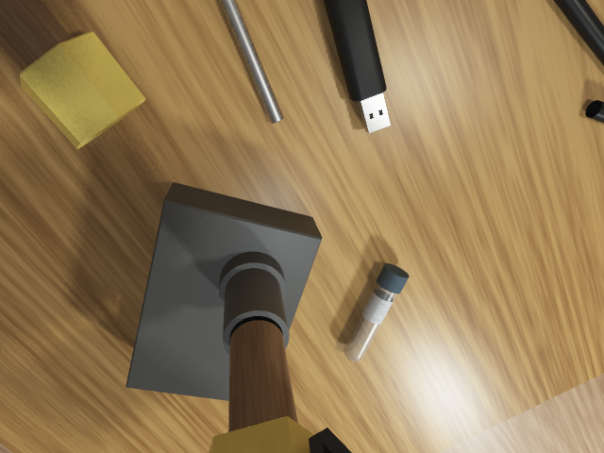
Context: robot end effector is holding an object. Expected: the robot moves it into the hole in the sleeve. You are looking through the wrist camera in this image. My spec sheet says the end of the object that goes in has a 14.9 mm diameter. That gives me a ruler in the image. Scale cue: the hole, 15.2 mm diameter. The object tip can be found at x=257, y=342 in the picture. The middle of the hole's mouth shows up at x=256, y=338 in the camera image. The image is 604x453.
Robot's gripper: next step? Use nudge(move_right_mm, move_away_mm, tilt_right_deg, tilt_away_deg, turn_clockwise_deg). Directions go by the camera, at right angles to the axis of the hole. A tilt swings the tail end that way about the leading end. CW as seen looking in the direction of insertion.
nudge(-0.1, 0.0, 0, 0, 0)
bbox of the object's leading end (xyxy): [230, 320, 283, 363]
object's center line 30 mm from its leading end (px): x=263, y=431
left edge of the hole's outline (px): x=229, y=341
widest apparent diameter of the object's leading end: 54 px
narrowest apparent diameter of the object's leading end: 43 px
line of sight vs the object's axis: 37.7°
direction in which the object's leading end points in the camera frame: [-0.13, -0.39, 0.91]
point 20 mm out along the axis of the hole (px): x=260, y=390
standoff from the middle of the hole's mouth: 2 mm
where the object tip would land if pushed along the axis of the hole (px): x=256, y=338
